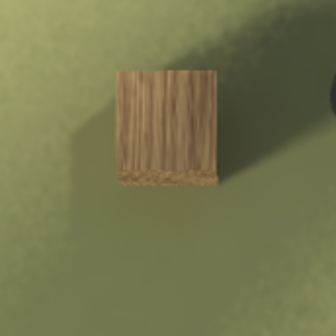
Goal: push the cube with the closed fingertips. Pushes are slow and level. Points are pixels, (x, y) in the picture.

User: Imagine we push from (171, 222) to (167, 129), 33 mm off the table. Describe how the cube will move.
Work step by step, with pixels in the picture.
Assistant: In the picture, it goes mostly up.
The center of mass is at (167, 129). Projected to the push's height, it's at (166, 122).
The push's line passes through the center of mass.
Pushing up, through the center of mass, slides it with almost no turn.
Answer: It slides along with almost no turn.
